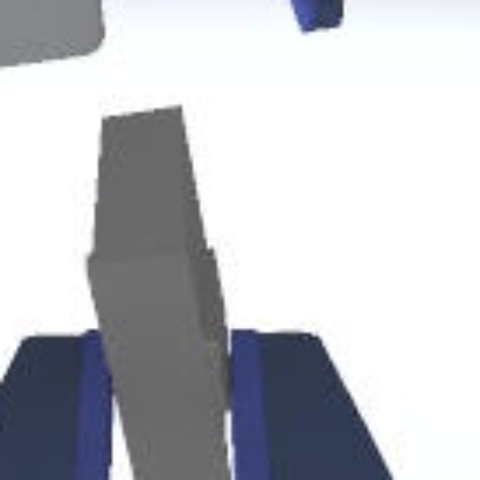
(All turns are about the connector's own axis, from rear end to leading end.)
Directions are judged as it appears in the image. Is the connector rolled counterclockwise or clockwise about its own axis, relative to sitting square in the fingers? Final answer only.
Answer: counterclockwise

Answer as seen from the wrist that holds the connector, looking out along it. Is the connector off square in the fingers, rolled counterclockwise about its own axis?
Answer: yes

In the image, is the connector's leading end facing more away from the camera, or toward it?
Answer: away

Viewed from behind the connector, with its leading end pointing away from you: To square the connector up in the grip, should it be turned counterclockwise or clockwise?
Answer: clockwise
